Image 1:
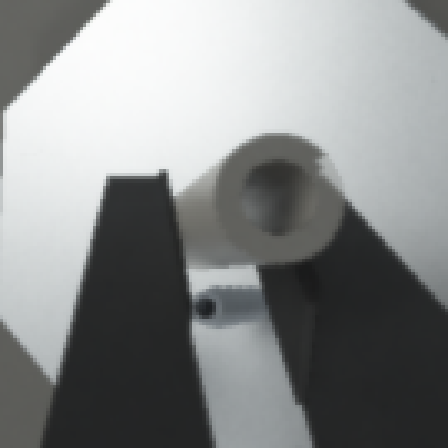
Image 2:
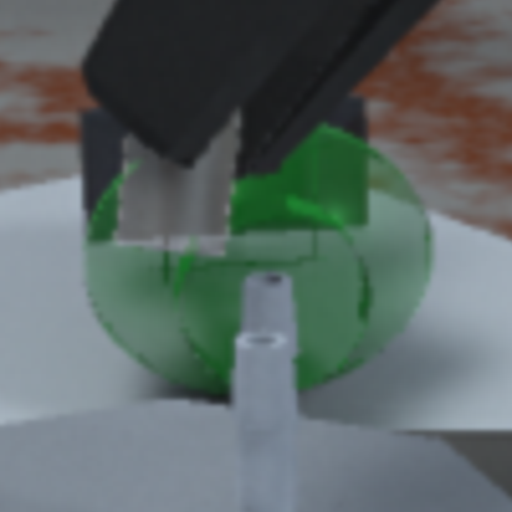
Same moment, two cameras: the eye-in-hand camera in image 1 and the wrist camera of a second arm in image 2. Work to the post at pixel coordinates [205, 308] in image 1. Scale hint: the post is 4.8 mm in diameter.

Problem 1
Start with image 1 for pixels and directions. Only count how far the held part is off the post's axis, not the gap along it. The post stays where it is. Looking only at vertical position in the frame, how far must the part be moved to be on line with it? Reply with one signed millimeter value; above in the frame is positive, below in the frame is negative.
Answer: -8.5 mm
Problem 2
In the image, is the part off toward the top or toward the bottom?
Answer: Top
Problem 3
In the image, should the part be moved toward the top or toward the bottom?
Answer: Bottom
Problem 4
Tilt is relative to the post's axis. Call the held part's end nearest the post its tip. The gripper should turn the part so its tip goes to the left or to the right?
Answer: So the tip goes to the right.
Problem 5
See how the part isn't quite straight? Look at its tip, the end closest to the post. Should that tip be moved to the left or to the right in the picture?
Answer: Right
